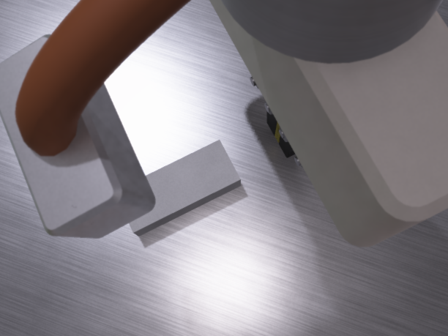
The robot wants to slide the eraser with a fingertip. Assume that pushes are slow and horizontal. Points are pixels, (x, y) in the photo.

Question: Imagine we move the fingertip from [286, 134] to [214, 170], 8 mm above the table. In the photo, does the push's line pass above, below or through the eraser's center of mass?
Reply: Through it

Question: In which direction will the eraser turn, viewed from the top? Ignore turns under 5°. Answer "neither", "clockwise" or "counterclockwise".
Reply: neither
